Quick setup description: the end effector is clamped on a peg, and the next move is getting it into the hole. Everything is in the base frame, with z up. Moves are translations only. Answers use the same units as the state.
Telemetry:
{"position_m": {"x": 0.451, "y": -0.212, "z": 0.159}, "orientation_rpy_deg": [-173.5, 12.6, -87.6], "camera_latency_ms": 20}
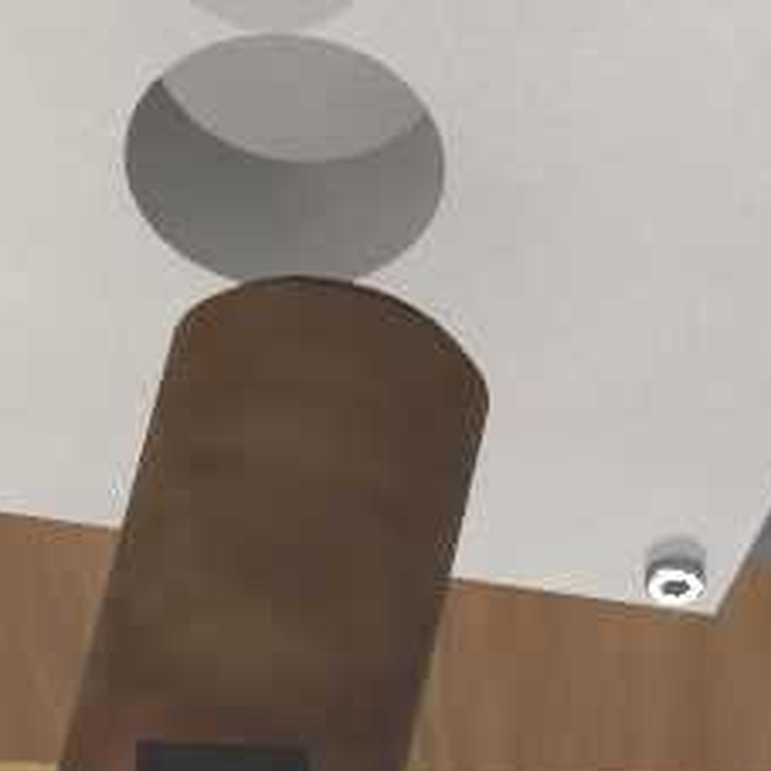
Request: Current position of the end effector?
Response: {"x": 0.451, "y": -0.212, "z": 0.159}

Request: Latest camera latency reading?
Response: 20 ms

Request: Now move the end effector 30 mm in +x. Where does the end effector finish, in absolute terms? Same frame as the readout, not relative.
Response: {"x": 0.481, "y": -0.212, "z": 0.159}

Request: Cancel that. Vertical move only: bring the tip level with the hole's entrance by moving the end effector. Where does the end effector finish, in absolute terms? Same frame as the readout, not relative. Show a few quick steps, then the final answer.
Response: Now at {"x": 0.451, "y": -0.212, "z": 0.159}
Move by {"x": 0.000, "y": 0.000, "z": -0.014}
x: 0.451 + 0.000 = 0.451
y: -0.212 + 0.000 = -0.212
z: 0.159 - 0.014 = 0.145
Answer: {"x": 0.451, "y": -0.212, "z": 0.145}
